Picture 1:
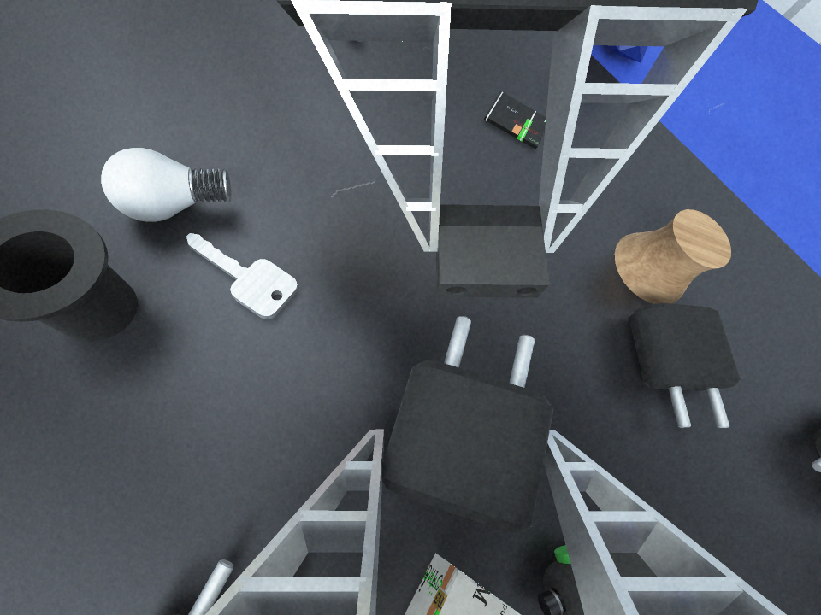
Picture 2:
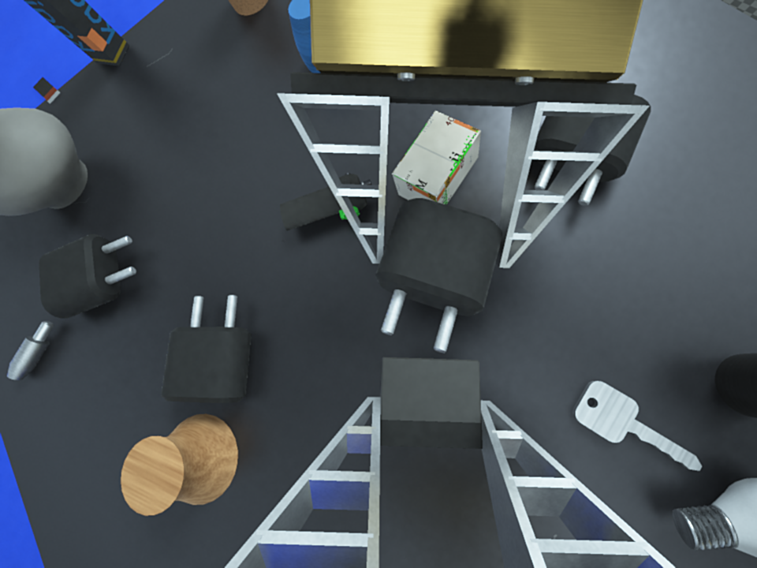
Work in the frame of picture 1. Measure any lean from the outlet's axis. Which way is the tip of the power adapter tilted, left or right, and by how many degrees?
Right, 17 degrees
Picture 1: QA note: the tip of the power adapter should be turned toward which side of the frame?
Left
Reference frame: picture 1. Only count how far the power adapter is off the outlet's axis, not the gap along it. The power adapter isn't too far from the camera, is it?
Yes, it is.
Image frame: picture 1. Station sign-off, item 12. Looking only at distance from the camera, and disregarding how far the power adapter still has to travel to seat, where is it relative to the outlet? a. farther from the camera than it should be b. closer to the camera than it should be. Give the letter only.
a
